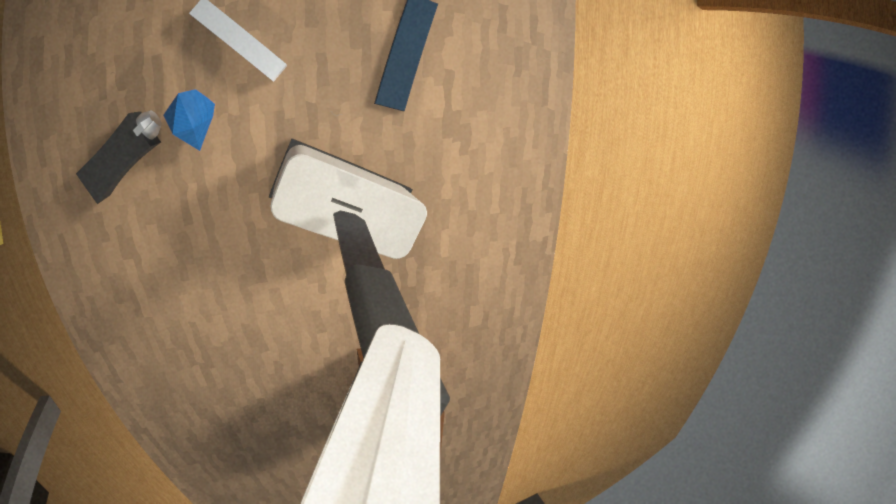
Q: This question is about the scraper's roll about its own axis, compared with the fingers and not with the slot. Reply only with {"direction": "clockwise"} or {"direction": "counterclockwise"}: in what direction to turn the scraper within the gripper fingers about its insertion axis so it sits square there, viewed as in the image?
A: {"direction": "clockwise"}
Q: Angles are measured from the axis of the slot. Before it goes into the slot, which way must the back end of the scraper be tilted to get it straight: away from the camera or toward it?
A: The back end must be tilted 3° toward the camera.
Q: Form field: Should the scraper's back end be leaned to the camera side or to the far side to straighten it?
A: The back end should be leaned 3° to the camera side.
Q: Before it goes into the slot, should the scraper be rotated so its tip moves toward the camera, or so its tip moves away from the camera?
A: It should be rotated so its tip moves away from the camera.
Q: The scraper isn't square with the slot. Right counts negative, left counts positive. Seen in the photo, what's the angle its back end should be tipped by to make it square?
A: -4°
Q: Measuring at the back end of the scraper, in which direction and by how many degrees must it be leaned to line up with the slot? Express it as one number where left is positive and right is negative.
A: -4°
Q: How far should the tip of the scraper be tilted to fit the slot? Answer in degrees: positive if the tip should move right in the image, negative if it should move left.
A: -4°
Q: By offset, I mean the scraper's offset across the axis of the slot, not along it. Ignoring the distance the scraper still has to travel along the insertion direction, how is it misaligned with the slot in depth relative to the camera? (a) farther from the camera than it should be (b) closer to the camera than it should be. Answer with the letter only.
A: a
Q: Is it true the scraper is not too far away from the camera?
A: No
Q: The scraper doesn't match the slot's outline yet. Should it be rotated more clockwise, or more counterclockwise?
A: It should be rotated more clockwise.
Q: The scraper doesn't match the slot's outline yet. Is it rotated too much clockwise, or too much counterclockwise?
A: It's rotated too much counterclockwise.
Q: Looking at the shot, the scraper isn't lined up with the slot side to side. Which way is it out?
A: Left
